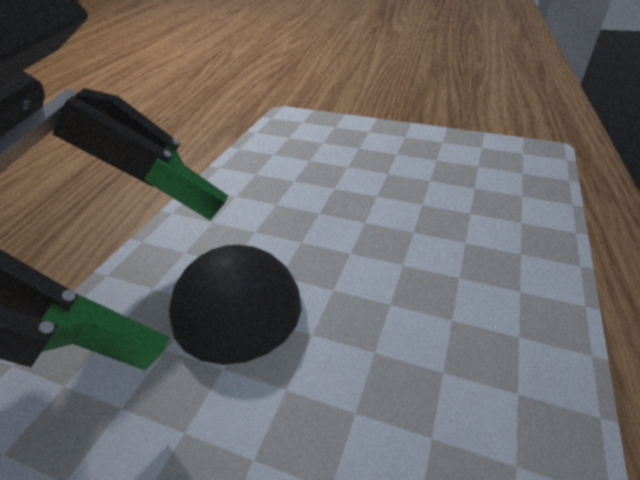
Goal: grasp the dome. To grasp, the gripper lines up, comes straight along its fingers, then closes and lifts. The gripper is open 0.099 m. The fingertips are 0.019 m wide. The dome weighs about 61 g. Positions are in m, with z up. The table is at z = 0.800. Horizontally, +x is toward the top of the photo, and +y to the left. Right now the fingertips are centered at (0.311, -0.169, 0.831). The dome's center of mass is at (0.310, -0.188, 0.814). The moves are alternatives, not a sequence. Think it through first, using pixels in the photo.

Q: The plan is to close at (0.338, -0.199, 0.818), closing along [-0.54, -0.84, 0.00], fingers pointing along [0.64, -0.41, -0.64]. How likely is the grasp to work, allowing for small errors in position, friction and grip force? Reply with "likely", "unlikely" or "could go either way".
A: Open fingertips: (199, 224) and (330, 282)
Their height above the table: 0.018 m
Way in: clear.
The fingers overlap it by 0.039 m from their tips.
They meet a corner or a slope.
That's too steep for friction to hold.
Answer: unlikely

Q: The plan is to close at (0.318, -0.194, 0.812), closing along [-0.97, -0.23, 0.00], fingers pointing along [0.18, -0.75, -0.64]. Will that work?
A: Open fingertips: (240, 229) and (259, 354)
Their height above the table: 0.012 m
Way in: clear.
The fingers overlap it by 0.035 m from their tips.
Width at the pads: 0.071 m
Once gripped, the pads press on it about 15° from head-on.
Weight: about 61 g
Center of mass: (233, 292)
The pads can hold that.
Answer: Yes.

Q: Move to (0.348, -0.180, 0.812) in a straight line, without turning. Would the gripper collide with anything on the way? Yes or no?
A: Path of the gripper's tip: (193, 268) to (230, 248)
Height above the table: 0.031 m to 0.012 m
After 0.025 m, a finger hits the dome at (183, 330).
Answer: Yes

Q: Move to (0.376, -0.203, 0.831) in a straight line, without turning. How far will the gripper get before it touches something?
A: Path of the gripper's tip: (193, 268) to (269, 196)
Height above the table: 0.031 m to 0.031 m
After 0.028 m, a finger hits the dome at (193, 311).
Answer: About 0.028 m
